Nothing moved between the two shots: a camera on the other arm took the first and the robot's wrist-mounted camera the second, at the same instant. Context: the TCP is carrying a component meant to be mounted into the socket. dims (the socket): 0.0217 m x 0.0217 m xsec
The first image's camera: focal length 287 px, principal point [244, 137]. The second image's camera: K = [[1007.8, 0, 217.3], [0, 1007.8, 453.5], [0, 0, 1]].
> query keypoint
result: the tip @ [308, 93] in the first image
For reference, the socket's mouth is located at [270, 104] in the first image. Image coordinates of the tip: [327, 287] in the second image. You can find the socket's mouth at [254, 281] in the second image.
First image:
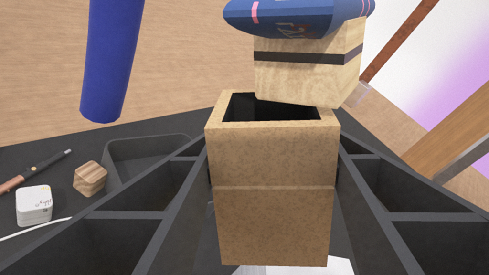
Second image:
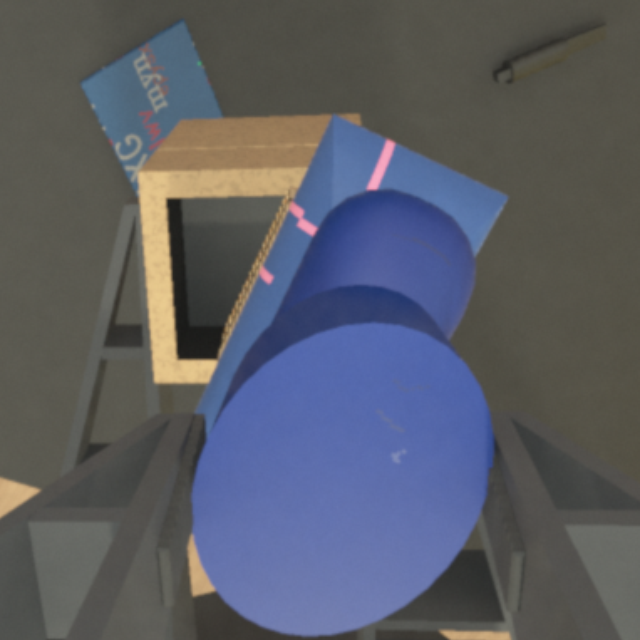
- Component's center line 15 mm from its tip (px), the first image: [312, 27]
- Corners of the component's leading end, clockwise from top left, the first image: [257, 99], [287, 81], [355, 87], [337, 109]
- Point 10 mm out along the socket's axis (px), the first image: [269, 63]
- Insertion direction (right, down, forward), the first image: [0.06, 0.90, 0.44]
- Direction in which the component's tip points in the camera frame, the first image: [0.04, 0.91, 0.41]
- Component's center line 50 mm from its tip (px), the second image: [336, 455]
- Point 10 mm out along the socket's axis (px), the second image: [249, 306]
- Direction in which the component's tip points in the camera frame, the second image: [0.09, -0.42, 0.90]
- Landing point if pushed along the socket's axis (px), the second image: [327, 280]
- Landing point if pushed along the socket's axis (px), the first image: [308, 103]

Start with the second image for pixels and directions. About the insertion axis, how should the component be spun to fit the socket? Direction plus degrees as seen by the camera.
CCW 26°

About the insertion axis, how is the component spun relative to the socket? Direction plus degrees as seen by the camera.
CW 26°

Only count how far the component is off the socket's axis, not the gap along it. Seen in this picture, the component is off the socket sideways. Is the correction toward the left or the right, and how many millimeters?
Toward the left, 9.2 mm

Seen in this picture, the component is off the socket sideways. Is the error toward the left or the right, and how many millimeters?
Toward the right, 9.2 mm

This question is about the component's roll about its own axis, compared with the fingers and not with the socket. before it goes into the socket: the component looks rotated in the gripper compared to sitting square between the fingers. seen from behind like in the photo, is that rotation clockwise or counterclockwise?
clockwise

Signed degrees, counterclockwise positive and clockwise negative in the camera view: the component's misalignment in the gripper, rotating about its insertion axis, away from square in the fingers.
-26°

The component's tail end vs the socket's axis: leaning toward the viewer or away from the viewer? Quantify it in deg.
Toward, 2 deg

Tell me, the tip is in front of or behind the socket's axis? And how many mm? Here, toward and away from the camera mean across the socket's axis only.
In front, 1.0 mm

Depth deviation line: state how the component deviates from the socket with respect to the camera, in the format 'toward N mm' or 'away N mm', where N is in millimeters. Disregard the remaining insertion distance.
toward 1.0 mm
